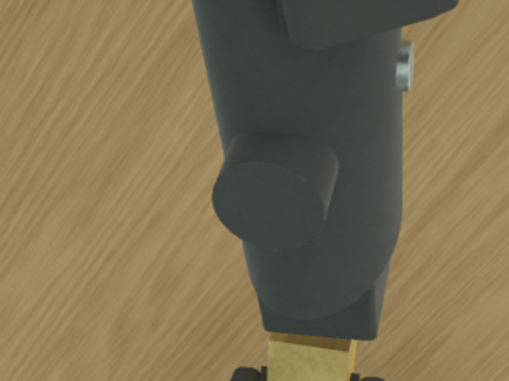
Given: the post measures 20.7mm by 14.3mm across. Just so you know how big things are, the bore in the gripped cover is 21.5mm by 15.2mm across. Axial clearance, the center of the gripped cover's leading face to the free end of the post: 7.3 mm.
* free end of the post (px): (318, 312)
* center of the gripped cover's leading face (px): (331, 281)
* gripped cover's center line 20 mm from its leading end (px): (322, 196)
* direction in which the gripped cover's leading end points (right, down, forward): [0.09, 0.65, 0.75]
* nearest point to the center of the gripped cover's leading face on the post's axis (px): (320, 279)
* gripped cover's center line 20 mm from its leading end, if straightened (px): (339, 180)
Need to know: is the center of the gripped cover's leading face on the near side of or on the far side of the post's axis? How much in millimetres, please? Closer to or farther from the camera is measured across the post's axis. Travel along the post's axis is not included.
0 mm
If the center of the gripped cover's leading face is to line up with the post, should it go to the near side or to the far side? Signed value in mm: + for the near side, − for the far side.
0
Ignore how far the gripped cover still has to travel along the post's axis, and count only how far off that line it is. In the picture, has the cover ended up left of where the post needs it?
No
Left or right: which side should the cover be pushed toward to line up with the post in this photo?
left
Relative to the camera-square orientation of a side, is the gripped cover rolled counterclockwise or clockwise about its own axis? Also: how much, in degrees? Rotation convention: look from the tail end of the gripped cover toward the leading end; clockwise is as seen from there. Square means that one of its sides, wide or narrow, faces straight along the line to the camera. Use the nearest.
clockwise, 14 degrees
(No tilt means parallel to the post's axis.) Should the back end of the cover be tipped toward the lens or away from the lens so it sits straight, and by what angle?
Away from the lens, 13°
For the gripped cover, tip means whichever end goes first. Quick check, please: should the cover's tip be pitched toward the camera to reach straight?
Yes
